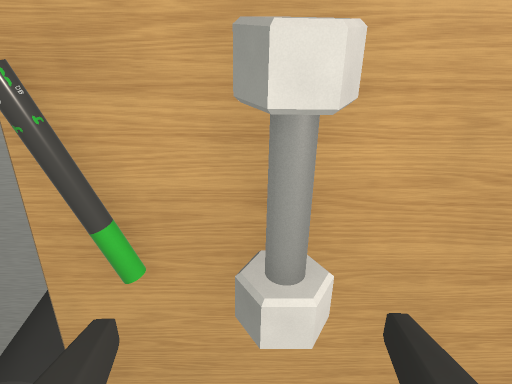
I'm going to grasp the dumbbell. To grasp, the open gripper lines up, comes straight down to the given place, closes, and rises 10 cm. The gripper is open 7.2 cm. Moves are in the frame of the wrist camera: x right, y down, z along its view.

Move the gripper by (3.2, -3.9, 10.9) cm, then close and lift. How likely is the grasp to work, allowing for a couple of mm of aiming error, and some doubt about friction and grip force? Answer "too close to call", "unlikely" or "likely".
likely
